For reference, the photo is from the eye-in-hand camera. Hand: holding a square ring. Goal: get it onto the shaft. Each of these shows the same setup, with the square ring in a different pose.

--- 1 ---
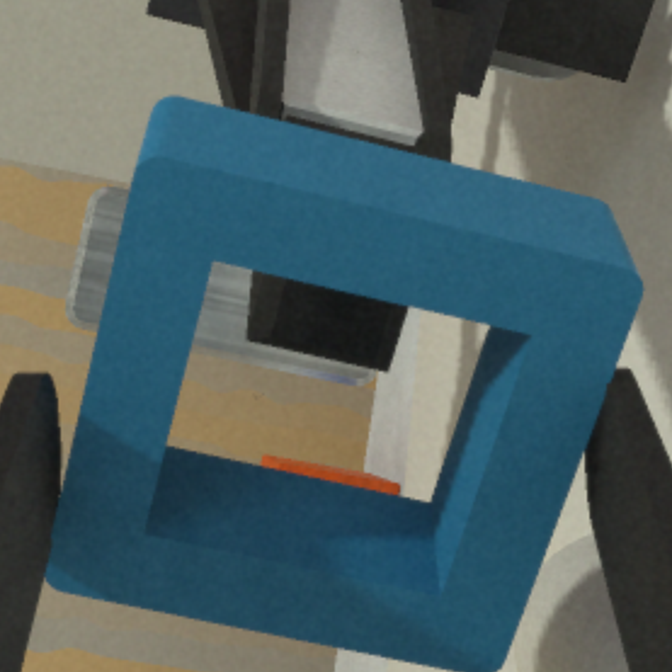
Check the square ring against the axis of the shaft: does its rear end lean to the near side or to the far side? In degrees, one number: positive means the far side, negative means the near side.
0.0

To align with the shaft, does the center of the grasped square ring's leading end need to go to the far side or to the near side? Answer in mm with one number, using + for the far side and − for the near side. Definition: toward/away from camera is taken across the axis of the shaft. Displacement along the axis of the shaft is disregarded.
-2
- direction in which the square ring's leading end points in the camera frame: [-0.03, -0.41, 0.91]
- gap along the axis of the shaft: 6 mm

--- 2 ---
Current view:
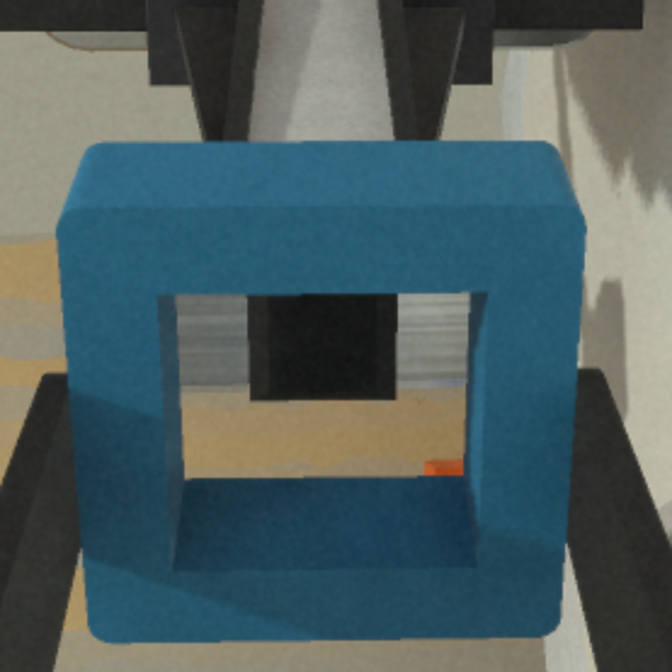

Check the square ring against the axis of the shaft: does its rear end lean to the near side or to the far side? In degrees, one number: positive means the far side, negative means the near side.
0.0

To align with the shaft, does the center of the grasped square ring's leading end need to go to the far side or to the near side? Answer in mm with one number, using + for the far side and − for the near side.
+2
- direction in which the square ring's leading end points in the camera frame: [-0.03, -0.41, 0.91]
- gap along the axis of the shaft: 5 mm

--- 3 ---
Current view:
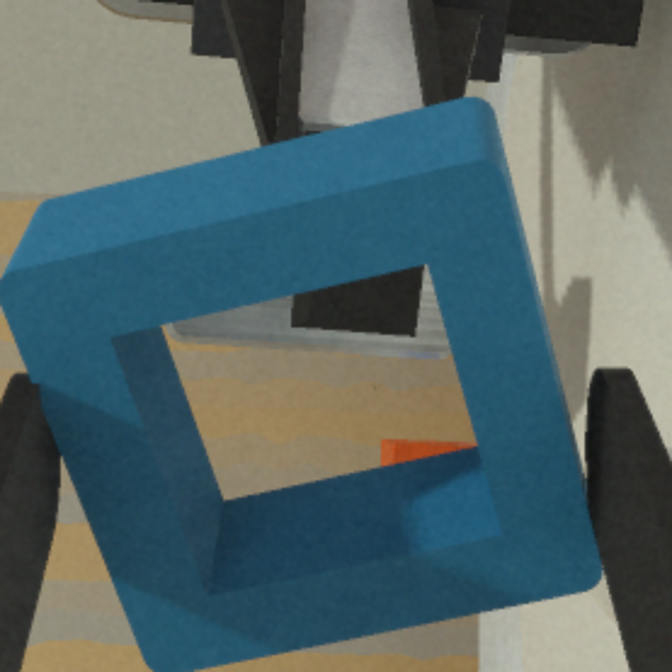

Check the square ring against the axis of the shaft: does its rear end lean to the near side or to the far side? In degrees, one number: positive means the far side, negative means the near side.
+0.7

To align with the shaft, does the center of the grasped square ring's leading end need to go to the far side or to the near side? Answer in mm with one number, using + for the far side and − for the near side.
+8
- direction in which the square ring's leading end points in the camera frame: [0.02, -0.42, 0.91]
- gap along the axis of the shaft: 30 mm

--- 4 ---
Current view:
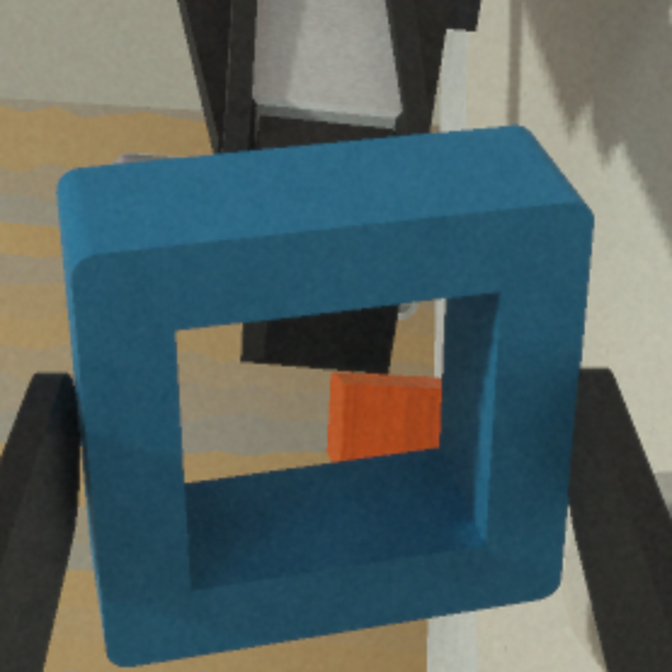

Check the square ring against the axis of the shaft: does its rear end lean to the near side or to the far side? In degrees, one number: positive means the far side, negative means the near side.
+1.5

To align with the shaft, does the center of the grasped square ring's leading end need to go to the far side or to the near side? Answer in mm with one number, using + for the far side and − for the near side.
-1
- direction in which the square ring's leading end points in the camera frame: [-0.24, -0.49, 0.84]
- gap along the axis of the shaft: 4 mm

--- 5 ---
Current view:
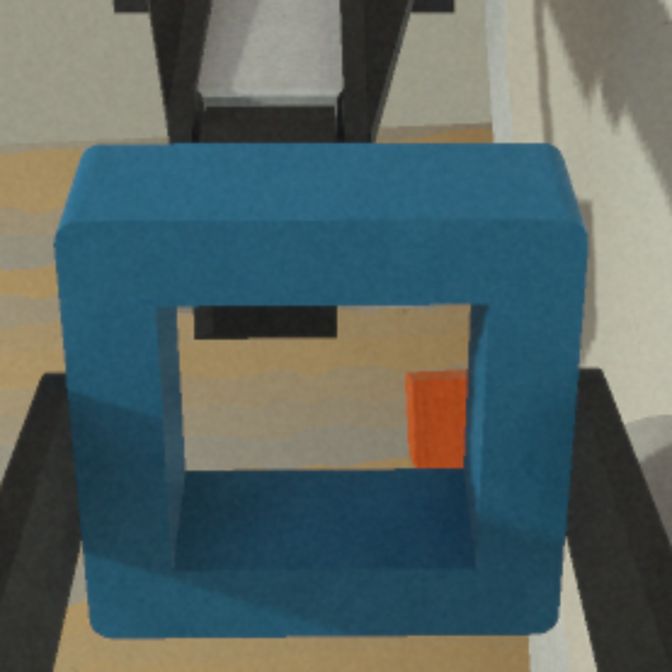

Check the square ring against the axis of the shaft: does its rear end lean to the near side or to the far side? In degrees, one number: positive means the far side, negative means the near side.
+0.2

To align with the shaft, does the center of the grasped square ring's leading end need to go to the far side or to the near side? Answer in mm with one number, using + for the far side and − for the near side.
0
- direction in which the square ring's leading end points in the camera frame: [-0.02, -0.47, 0.88]
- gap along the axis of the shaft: 11 mm

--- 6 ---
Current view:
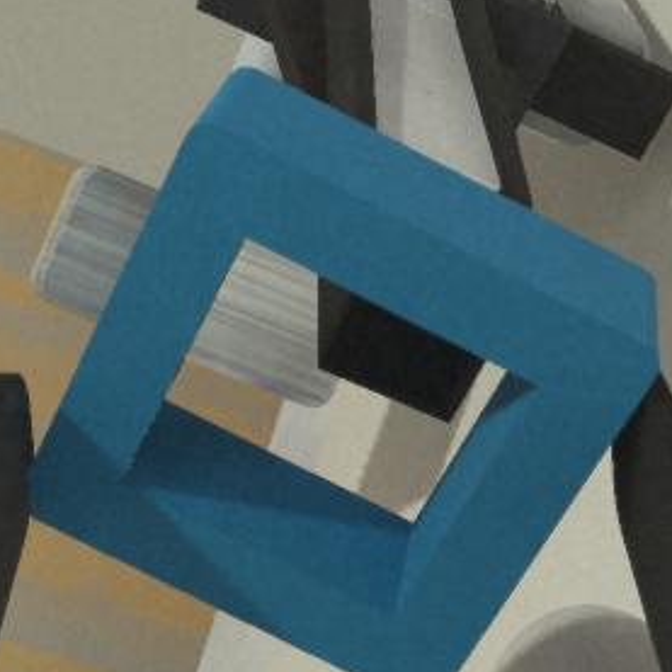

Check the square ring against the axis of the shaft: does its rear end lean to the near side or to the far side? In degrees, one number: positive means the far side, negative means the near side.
-0.9

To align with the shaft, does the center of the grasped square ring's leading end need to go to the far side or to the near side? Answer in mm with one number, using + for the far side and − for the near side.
+2
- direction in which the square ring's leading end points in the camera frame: [0.14, -0.40, 0.90]
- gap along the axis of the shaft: 4 mm

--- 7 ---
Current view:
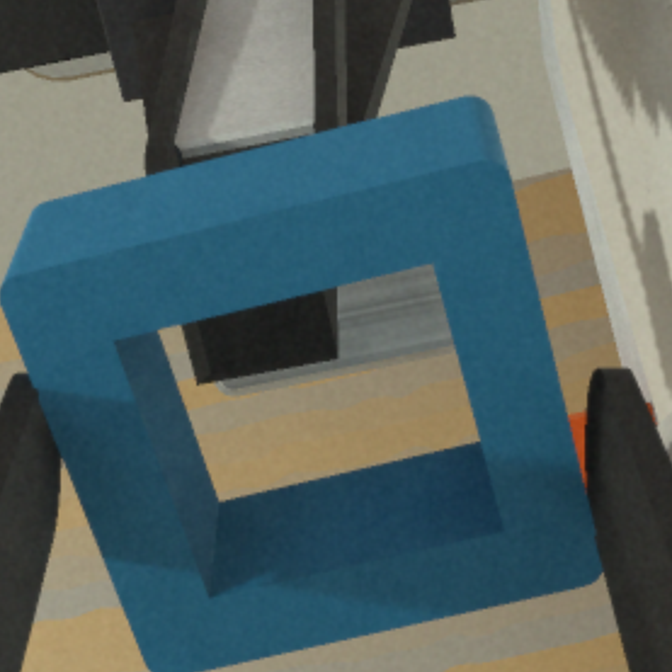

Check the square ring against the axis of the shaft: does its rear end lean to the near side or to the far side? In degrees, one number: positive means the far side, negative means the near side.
+1.2

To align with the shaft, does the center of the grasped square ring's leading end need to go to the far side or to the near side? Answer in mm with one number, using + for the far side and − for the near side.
+1
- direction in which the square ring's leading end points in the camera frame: [-0.02, -0.43, 0.90]
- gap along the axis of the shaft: 8 mm
